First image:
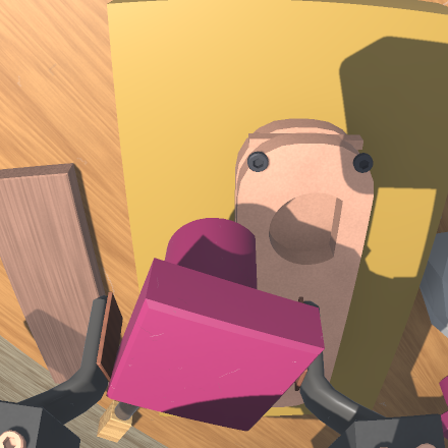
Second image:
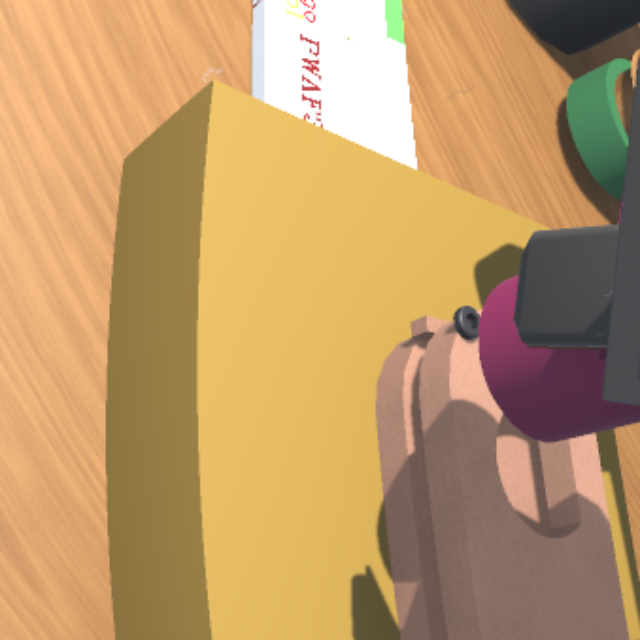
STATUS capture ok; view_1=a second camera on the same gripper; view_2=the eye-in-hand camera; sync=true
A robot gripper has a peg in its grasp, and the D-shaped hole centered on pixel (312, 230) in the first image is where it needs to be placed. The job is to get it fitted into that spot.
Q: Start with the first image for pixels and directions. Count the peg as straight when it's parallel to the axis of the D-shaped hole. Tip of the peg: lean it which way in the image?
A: Left

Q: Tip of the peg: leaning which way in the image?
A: Right

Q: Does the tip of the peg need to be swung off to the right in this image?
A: No.

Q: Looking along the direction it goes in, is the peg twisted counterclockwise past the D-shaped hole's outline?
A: No.

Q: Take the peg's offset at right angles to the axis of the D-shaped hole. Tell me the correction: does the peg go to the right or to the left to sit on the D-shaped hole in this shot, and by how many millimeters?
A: To the right, 28.4 millimeters

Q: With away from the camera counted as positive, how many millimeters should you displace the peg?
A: 14.6 mm

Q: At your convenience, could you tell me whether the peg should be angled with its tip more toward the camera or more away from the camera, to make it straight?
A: Away

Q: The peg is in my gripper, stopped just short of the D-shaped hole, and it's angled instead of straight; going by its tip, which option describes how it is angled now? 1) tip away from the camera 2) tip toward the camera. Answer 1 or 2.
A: 2

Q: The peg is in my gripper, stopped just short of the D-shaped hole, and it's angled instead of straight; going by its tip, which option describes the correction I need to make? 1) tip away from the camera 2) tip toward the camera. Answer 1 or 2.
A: 1
